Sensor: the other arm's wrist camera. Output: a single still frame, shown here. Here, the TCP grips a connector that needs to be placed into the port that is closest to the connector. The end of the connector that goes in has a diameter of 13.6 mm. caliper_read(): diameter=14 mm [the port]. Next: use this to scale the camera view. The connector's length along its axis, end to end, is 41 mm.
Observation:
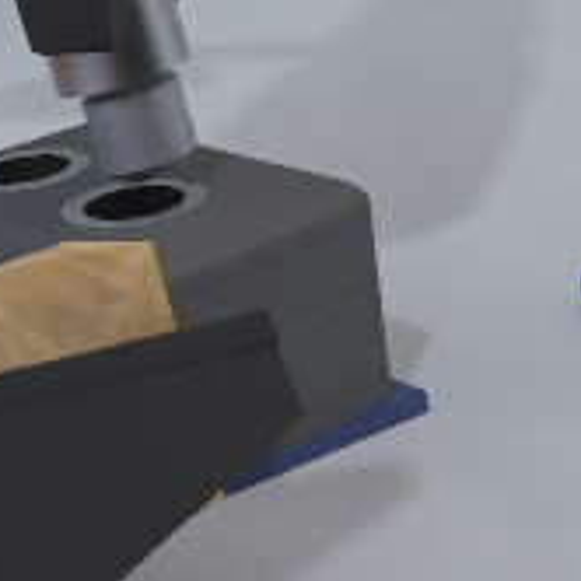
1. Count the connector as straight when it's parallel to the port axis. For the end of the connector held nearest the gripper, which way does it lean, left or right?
left
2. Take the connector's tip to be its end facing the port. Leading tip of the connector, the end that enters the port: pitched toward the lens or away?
Toward the lens
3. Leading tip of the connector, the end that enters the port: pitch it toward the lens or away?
Away
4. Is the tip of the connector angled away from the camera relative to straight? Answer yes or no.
no
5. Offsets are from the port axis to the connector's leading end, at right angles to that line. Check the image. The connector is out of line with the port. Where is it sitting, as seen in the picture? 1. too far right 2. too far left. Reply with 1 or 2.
1
